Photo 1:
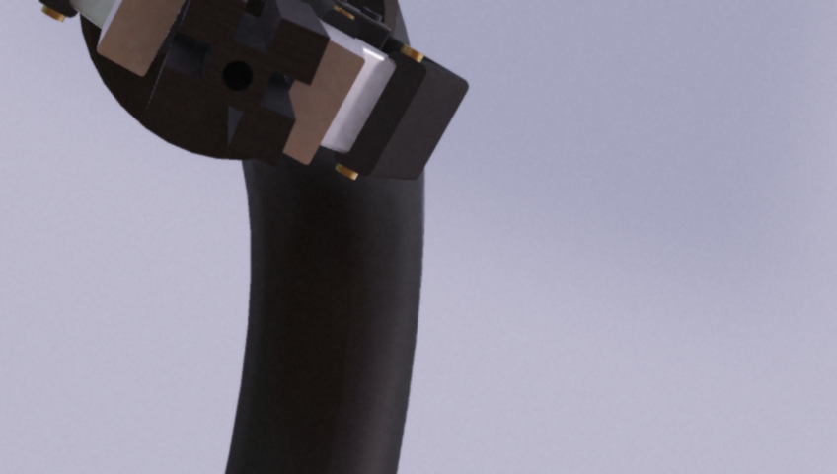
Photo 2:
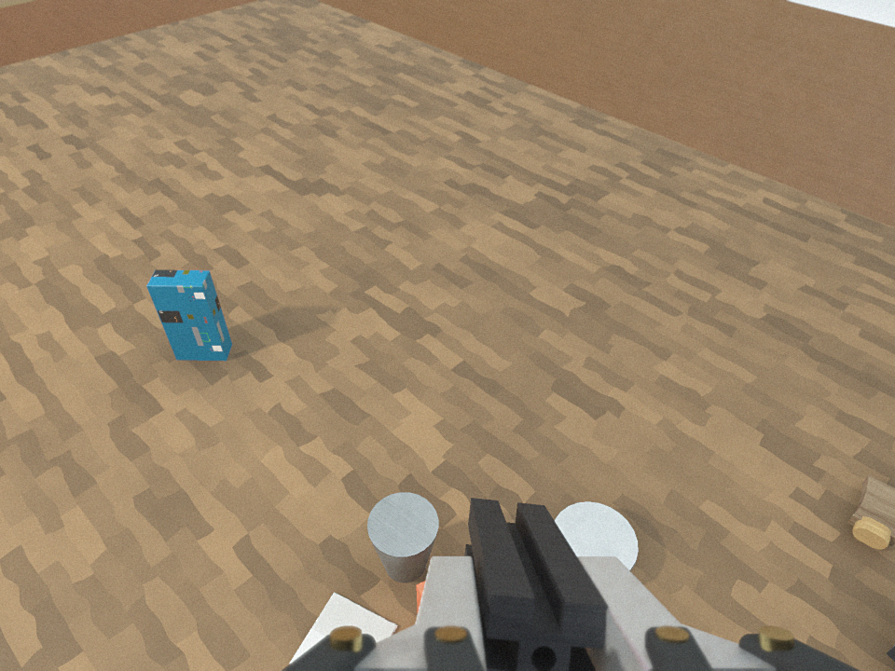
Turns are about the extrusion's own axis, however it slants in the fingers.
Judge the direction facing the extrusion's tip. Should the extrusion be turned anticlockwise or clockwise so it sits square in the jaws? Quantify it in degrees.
Clockwise, 6°
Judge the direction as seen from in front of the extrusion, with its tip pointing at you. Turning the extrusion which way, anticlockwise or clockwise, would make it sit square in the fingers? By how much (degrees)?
Clockwise, 6°
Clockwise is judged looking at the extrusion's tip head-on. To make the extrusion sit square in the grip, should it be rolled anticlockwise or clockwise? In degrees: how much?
Clockwise, 6°
